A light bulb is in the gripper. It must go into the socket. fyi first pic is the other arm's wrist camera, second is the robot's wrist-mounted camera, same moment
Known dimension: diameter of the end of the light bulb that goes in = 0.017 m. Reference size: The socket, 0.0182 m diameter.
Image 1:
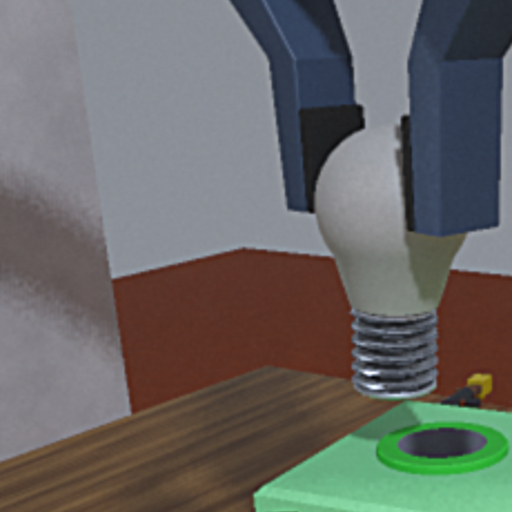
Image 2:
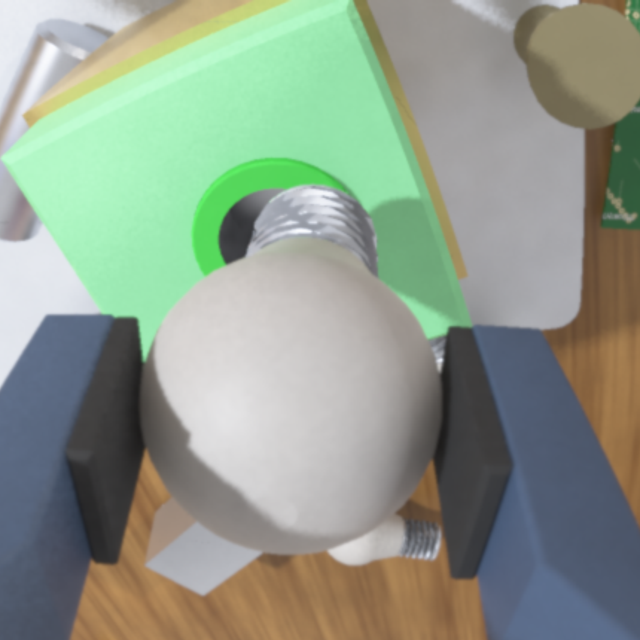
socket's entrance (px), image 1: x=442, y=442
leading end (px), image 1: x=395, y=386
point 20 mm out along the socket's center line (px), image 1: x=438, y=346
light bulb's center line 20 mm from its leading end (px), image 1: x=394, y=287
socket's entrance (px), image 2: x=276, y=242
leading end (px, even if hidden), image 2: x=315, y=238
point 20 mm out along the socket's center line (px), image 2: x=272, y=310
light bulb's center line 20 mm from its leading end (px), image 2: x=304, y=316
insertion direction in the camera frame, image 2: [0.10, -0.66, 0.74]
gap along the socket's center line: 0.012 m
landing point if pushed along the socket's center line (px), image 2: x=314, y=202
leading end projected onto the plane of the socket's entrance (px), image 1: x=398, y=444
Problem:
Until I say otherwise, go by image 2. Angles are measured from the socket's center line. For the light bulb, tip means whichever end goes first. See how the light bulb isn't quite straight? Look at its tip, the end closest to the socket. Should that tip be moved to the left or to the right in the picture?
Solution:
Left
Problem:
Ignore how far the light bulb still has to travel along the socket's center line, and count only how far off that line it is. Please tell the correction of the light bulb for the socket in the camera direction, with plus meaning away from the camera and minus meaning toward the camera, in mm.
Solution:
+7 mm
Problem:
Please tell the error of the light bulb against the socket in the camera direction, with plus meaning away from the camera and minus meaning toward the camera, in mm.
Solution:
-7 mm
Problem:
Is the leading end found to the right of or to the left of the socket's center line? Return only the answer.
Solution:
right
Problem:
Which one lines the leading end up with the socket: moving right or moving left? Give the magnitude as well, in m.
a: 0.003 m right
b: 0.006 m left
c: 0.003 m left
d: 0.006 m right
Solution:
b
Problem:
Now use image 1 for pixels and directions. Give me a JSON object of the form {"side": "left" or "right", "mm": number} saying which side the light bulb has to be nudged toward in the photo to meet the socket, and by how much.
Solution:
{"side": "right", "mm": 9}
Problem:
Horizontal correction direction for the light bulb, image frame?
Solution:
right
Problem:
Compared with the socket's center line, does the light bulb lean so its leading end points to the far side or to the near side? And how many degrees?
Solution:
4° to the far side
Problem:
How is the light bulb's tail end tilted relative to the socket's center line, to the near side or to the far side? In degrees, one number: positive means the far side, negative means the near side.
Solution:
-4
